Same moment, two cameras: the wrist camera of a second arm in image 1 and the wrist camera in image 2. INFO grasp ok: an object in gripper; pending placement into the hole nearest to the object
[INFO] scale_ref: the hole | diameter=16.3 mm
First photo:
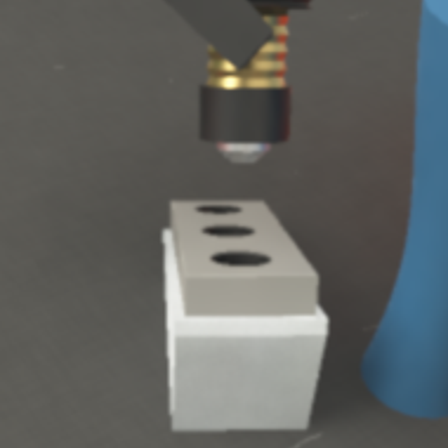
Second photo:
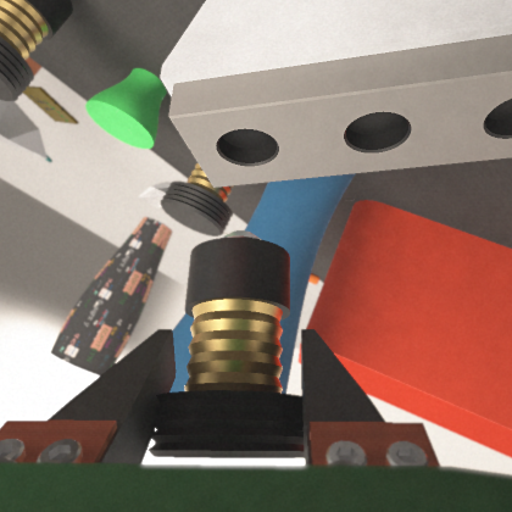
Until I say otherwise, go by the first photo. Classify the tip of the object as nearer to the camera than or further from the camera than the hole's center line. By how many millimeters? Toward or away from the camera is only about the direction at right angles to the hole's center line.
0 mm

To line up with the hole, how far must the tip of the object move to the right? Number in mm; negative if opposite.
0
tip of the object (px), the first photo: [243, 161]
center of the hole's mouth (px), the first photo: [240, 258]
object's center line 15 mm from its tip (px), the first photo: [245, 102]
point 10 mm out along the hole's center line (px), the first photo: [242, 223]
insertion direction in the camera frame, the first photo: [-0.01, 0.92, 0.39]
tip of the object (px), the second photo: [241, 235]
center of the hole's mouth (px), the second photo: [247, 148]
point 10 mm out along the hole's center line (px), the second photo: [246, 179]
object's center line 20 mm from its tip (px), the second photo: [237, 315]
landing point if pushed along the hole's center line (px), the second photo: [246, 148]
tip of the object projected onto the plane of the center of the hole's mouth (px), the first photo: [239, 259]

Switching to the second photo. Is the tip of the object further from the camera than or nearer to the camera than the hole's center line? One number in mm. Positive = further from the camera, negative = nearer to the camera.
0

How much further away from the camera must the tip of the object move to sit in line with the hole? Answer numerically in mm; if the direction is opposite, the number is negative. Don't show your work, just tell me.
0

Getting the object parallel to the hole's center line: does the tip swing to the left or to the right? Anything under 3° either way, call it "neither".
neither
